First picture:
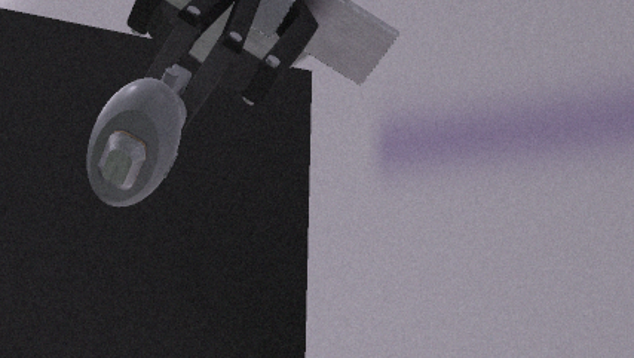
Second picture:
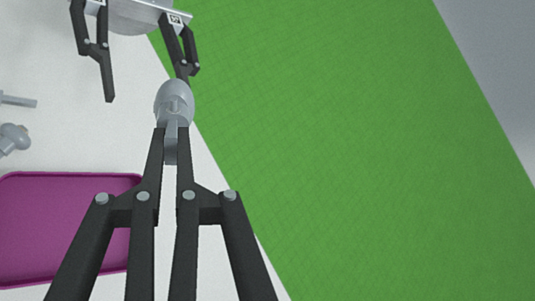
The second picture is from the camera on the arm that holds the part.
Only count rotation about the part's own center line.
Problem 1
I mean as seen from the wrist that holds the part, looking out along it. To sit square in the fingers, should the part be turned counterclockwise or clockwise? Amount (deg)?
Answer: Counterclockwise, 3 degrees

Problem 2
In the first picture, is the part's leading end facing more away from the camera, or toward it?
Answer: Toward

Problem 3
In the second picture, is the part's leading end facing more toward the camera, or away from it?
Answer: Away

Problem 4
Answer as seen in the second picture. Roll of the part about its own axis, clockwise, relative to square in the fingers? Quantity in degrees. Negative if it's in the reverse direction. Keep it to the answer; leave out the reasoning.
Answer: 3

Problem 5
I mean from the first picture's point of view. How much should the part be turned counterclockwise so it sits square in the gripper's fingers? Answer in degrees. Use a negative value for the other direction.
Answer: -3
